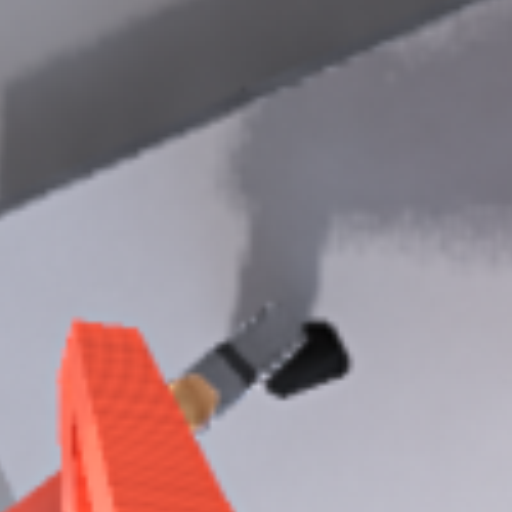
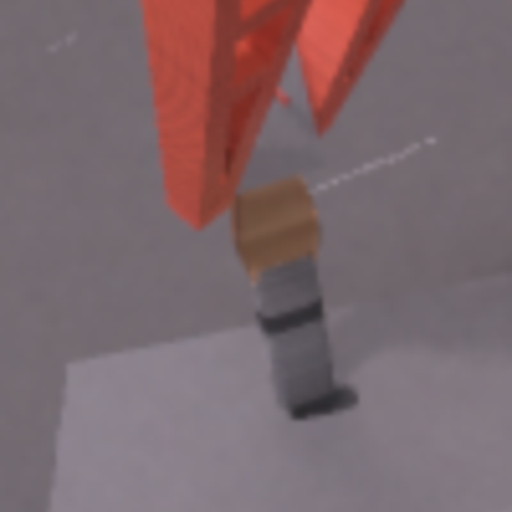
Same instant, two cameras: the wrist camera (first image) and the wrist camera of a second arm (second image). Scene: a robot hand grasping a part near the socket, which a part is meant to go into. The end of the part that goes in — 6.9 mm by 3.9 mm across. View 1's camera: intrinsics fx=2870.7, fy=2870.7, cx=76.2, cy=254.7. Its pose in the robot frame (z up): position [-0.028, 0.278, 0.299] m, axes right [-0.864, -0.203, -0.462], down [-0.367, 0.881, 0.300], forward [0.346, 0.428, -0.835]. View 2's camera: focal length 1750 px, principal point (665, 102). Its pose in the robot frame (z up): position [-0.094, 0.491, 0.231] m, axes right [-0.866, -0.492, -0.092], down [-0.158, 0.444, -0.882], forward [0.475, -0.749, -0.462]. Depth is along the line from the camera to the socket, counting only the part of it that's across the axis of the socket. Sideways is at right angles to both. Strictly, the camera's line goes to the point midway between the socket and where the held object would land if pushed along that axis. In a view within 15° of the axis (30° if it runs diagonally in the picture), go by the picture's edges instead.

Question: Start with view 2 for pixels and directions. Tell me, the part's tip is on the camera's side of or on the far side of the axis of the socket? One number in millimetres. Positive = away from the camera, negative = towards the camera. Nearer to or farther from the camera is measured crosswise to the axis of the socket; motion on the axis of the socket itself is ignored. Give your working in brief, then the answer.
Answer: View 2: tip at (304, 393), socket at (323, 402)
View 1: tip at (265, 343), socket at (300, 359)
Let g be the gap along the axis, d the offset away from view 2's camera, and s the offset to the right in view 2
s ≈ -1.8 mm
In view 2 it looks 1.5 mm out along the axis: 0.82 g + 0.58 d = 1.5
In view 1 it looks -2.6 mm across the axis (down is positive): -0.98 d + 0.21 s = -2.6
Solving: g = 0.2 mm, d = 2.3 mm
Answer: 2.3
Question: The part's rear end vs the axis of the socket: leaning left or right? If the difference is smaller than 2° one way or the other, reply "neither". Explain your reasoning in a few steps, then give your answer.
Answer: Tip at (304, 393)
30 mm back along its center line: (264, 165)
If it were straight, that would be at (252, 168)
The difference has a component of 12.9 px right
At about 9.53 px/mm, that's 12.9 / 9.53 = 1.4 mm
Its rear end leans asin(1.4 / 30) = 3° that way, so its tip points left
Answer: Right
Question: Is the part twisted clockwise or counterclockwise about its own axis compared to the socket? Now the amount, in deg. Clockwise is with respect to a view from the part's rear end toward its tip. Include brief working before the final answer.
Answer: Across its tip, its midline runs from (276, 403) to (332, 383)
Matched to the socket, that would run from (274, 398) to (334, 388)
So it's rolled about 19° counterclockwise
Answer: Counterclockwise, 19°
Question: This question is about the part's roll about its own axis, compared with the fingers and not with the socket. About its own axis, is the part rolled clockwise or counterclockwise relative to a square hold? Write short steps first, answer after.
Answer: Across its tip, its midline runs from (276, 403) to (332, 383)
Square in the fingers, that would run from (283, 409) to (324, 377)
So it's rolled about 26° clockwise
Answer: Clockwise
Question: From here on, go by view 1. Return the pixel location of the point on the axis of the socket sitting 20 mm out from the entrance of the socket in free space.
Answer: (187, 452)
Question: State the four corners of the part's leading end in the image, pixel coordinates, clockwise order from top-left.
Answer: (220, 351), (277, 297), (312, 335), (254, 389)
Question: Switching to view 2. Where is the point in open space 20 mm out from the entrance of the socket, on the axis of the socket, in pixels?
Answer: (289, 255)
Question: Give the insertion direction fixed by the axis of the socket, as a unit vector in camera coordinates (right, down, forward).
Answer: [0.09, 0.88, 0.46]
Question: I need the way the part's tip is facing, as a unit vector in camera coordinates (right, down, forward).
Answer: [0.05, 0.89, 0.45]
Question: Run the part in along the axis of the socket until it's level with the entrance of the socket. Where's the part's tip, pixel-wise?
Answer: (304, 395)
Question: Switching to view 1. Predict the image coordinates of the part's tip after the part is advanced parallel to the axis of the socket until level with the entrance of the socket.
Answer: (267, 342)
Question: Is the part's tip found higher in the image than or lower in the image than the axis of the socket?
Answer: Higher
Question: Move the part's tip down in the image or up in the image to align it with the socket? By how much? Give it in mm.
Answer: Down, 2.6 mm
